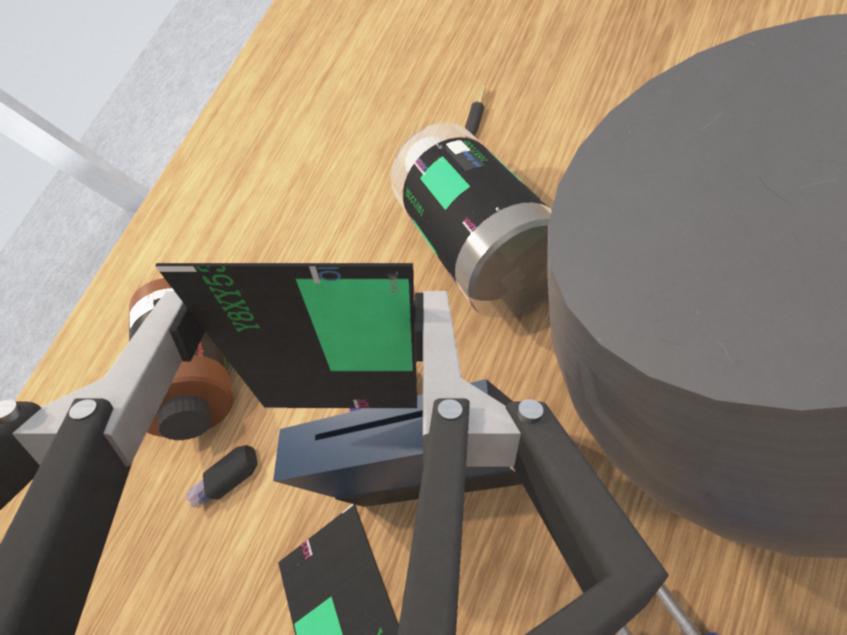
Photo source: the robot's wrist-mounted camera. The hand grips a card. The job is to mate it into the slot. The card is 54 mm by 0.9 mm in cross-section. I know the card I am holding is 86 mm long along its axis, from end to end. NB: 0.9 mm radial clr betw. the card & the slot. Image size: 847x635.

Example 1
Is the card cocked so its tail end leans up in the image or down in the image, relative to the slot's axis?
Up
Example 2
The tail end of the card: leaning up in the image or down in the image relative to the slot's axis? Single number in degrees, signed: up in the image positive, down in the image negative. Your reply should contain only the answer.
14
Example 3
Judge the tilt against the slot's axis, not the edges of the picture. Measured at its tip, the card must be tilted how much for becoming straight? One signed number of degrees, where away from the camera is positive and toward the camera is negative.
-27°
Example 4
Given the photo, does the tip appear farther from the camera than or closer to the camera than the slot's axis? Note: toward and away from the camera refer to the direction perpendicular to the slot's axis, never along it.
Closer
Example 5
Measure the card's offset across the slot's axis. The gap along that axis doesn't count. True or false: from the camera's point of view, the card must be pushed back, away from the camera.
True
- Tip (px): (341, 407)
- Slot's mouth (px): (370, 425)
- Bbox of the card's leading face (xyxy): [268, 406, 413, 408]
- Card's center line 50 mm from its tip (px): (315, 342)
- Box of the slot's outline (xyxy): [314, 407, 433, 440]
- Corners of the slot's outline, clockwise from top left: (315, 434), (433, 407), (433, 414), (314, 440)
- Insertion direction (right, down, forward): [0.50, 0.43, 0.75]
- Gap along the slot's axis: 20.9 mm
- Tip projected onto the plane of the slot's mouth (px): (375, 423)
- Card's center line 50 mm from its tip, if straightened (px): (230, 353)
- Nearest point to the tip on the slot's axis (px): (336, 408)
